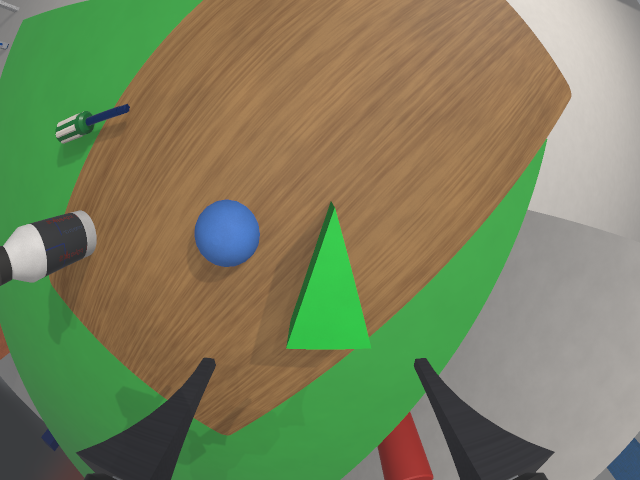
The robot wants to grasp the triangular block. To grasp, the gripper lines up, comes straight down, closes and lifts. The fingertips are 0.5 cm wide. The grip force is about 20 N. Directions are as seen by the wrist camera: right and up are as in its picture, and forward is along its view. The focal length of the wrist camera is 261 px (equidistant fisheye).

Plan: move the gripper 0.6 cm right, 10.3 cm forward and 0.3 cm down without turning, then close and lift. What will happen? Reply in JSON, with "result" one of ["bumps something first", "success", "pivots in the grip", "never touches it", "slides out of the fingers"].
{"result": "success"}
